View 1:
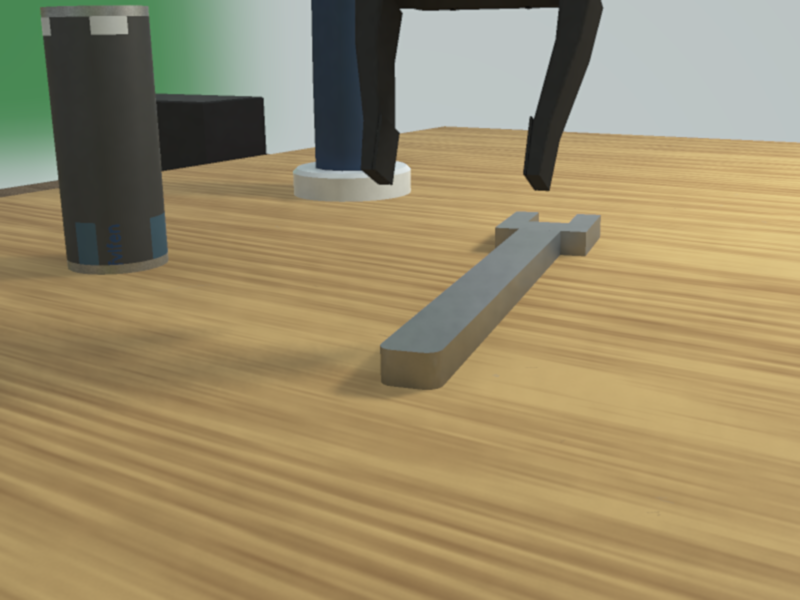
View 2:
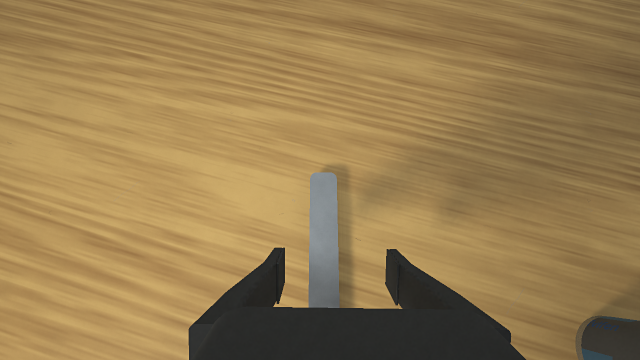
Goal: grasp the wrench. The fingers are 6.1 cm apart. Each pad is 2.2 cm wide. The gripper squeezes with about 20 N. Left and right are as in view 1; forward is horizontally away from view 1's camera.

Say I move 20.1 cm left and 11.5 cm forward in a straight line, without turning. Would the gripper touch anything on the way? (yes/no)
yes
